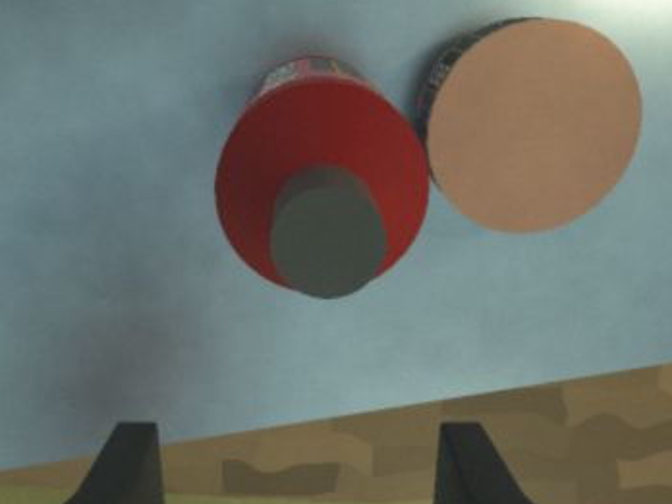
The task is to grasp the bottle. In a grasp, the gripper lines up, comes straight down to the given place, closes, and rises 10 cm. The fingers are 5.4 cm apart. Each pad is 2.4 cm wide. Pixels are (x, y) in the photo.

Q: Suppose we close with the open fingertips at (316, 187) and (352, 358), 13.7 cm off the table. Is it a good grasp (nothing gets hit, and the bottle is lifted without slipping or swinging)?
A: No
